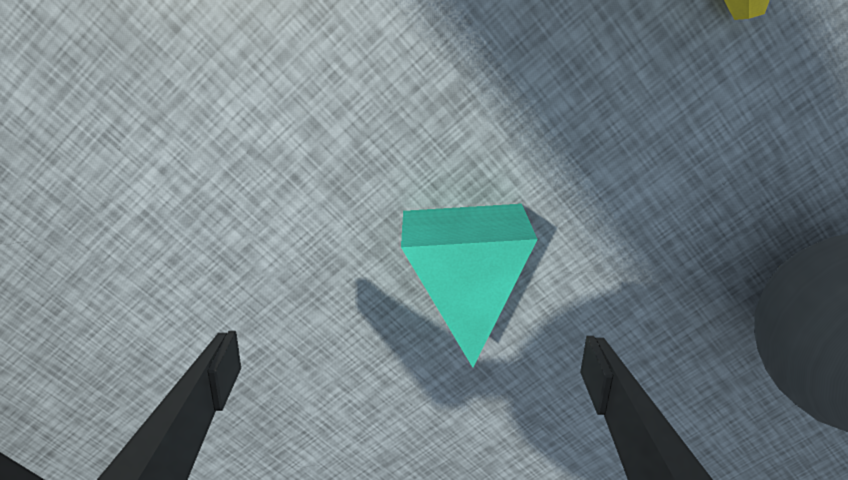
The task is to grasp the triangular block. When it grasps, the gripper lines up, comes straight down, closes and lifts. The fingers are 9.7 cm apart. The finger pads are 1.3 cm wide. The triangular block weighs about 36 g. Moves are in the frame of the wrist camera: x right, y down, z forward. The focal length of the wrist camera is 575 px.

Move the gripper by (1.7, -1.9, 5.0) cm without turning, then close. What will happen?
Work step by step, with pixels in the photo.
Open fingertips: (328, 271) and (590, 275)
Their height above the table: 2.2 cm
Way in: clear.
The fingers overlap it by 1.1 cm from their tips.
Width at the pads: 3.5 cm
Once gripped, the pads press on it about 25° from head-on.
Weight: about 36 g
Center of mass: (466, 266), 0.1 cm horizontally from the middle of where it's gripped
The pads can hold that.
Answer: It's held firmly, and lifts cleanly.

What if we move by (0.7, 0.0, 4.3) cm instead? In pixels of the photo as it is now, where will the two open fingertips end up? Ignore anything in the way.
(297, 326) and (568, 329)

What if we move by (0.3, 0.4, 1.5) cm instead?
(265, 352) and (580, 356)
